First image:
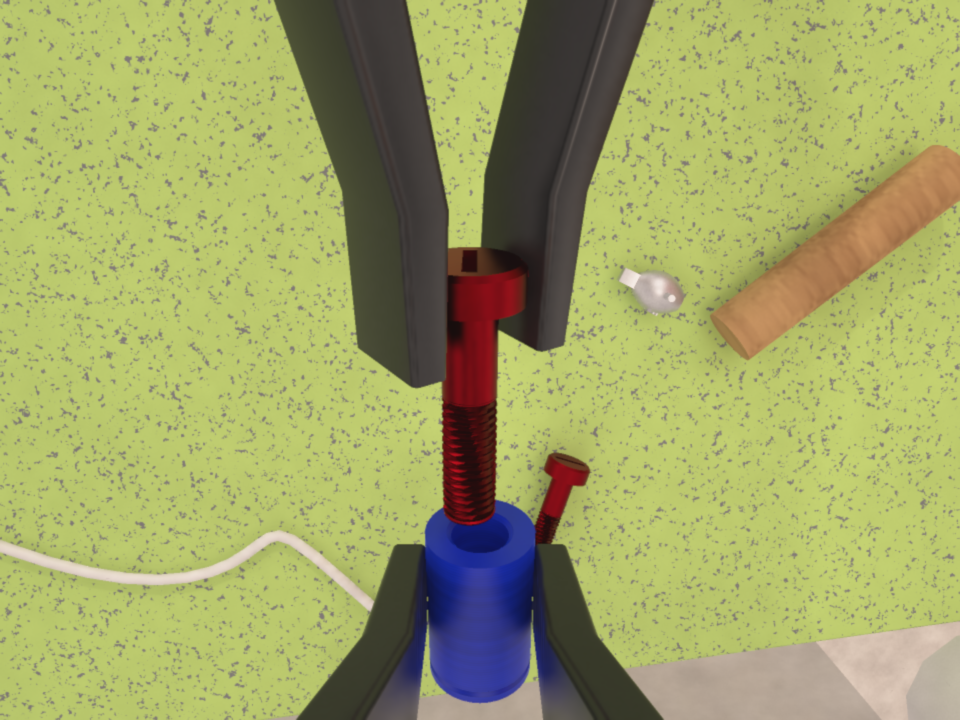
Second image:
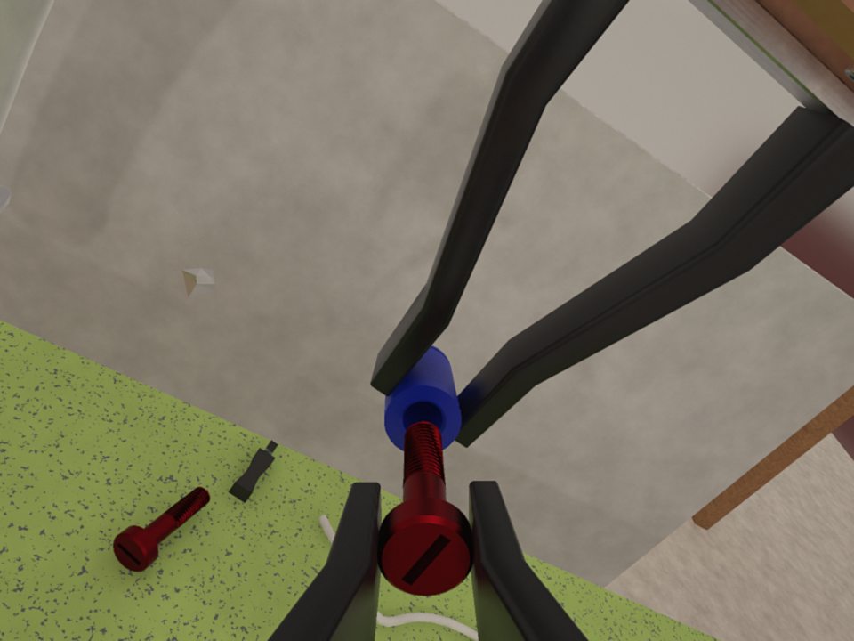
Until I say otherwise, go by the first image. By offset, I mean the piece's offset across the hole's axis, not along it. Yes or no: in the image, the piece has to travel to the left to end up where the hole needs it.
No

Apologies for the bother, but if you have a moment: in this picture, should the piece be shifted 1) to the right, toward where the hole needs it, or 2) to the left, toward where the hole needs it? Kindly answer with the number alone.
1

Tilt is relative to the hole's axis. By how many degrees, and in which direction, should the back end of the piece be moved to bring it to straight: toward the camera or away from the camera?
1.9°, toward the camera

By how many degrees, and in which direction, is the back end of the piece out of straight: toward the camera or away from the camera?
1.9°, away from the camera

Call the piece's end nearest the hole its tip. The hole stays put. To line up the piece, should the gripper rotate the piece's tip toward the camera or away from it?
Rotate the tip 1.9° away from the camera.

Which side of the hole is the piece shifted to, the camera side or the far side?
The far side, 2.8 mm.

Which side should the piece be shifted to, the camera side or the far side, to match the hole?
The camera side, 2.8 mm.
